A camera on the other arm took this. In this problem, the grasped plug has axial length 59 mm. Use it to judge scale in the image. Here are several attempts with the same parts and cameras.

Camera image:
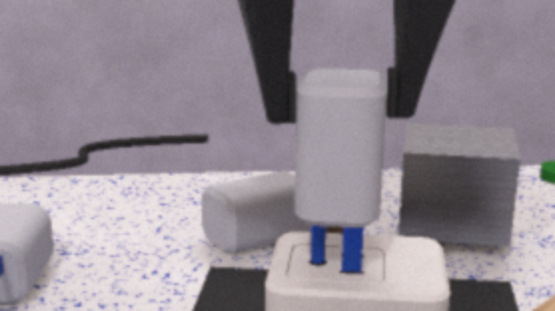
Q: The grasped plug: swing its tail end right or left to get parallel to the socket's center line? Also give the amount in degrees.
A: 0°
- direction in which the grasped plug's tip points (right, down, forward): [-0.01, 0.91, 0.41]

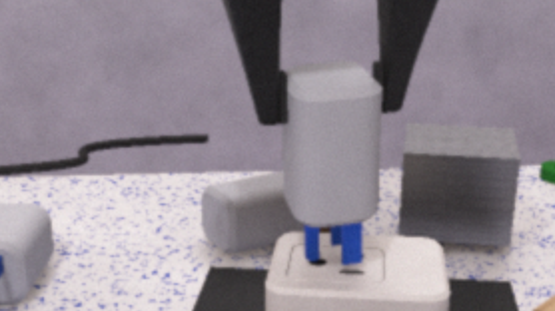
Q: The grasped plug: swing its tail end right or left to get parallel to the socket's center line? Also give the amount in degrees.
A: 2° right
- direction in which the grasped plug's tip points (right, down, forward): [0.03, 0.87, 0.50]

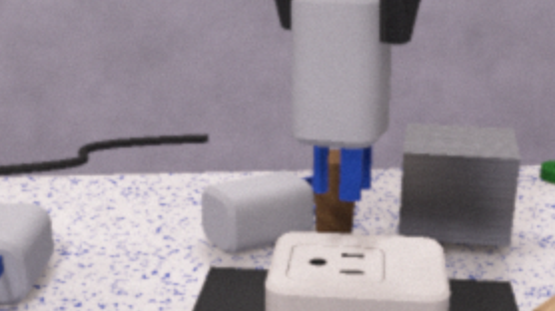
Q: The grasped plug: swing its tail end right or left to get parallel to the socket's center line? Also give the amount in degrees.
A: 1° right
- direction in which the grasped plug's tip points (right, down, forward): [0.00, 0.94, 0.34]

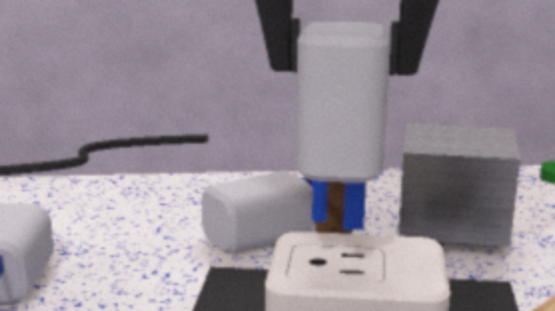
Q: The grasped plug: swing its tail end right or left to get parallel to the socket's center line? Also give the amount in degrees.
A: 0°
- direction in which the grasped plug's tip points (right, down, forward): [-0.01, 0.91, 0.40]

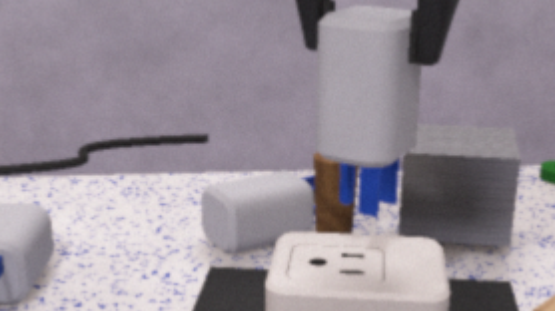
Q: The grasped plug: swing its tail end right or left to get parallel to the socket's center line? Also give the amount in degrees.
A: 0°
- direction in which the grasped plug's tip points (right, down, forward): [-0.01, 0.91, 0.40]

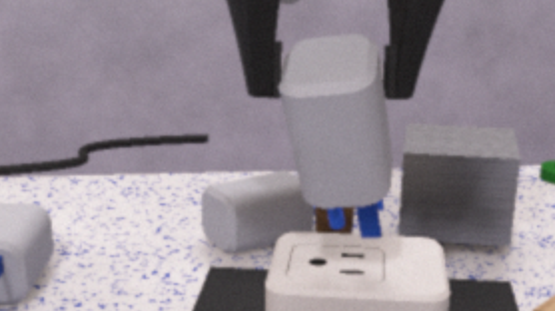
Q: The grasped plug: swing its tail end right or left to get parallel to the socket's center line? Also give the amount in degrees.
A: 10° right
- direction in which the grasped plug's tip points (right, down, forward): [0.19, 0.72, 0.66]

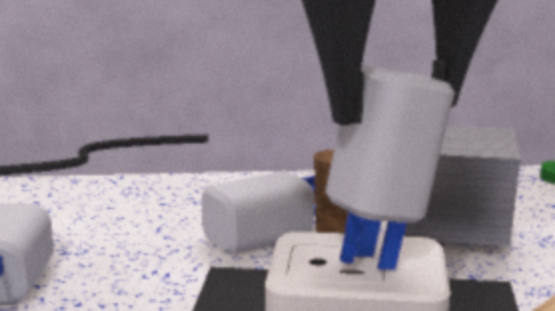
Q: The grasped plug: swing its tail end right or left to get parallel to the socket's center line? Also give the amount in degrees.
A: 9° left
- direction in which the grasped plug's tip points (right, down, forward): [-0.18, 0.95, 0.27]

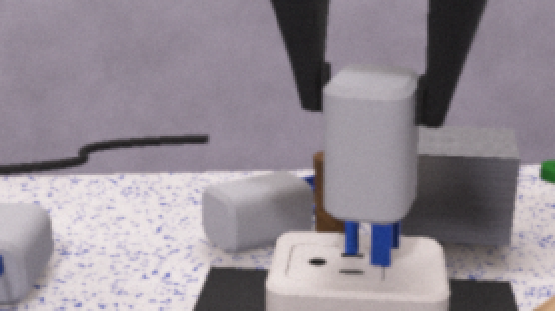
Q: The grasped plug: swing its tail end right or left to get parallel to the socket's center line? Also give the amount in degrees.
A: 2° right
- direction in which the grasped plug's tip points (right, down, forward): [0.03, 0.88, 0.47]
